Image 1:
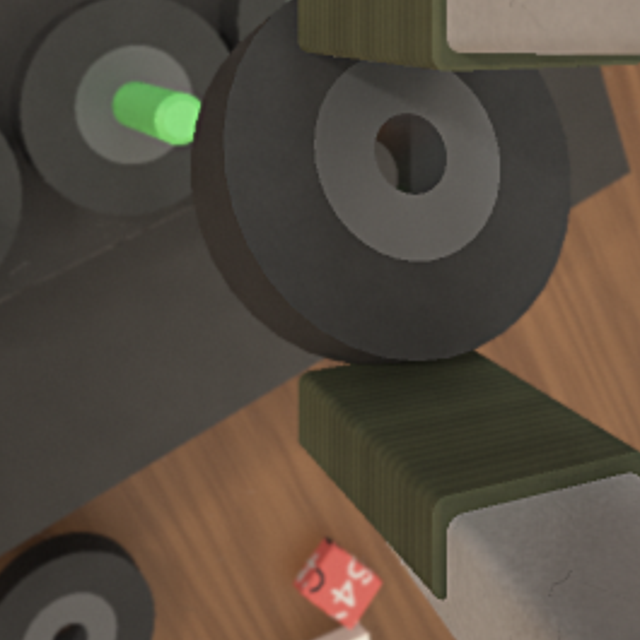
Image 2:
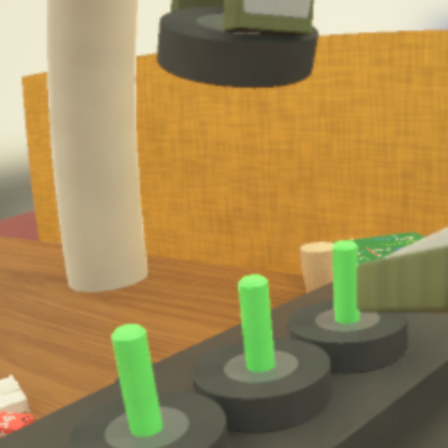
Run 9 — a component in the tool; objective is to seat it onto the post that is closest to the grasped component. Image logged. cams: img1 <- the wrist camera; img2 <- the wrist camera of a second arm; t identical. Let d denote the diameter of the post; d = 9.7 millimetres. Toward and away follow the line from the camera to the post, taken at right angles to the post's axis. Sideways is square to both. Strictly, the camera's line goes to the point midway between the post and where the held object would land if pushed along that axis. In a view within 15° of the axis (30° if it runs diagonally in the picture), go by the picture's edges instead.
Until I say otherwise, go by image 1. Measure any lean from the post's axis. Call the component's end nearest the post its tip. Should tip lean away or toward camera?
toward
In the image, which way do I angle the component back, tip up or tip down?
Tip up
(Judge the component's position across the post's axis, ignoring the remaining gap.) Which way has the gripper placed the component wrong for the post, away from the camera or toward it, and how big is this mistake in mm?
Away from the camera, 1.7 mm.
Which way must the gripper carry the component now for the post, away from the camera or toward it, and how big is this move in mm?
Toward the camera, 1.7 mm.
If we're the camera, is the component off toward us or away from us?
away from us
